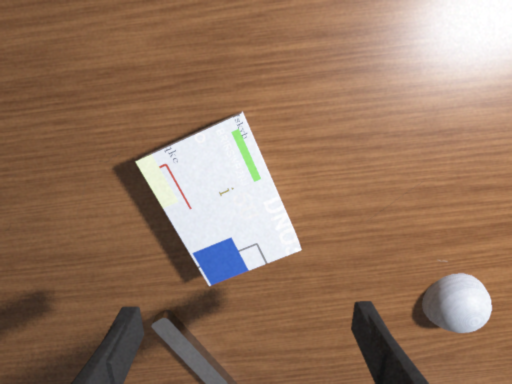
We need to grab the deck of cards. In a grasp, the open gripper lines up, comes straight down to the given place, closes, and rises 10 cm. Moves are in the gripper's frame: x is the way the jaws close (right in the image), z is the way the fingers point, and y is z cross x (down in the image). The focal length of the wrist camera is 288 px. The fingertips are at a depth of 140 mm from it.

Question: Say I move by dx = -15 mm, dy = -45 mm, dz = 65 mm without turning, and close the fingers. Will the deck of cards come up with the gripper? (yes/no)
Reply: yes

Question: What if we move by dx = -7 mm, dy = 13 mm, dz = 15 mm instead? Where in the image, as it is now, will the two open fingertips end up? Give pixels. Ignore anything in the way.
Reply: [141, 319] and [327, 314]

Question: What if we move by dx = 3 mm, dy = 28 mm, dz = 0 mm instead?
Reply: [155, 364] and [352, 358]

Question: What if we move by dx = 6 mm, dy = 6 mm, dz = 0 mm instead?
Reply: [155, 330] and [362, 325]

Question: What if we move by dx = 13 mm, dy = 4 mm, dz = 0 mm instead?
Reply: [169, 326] and [376, 321]
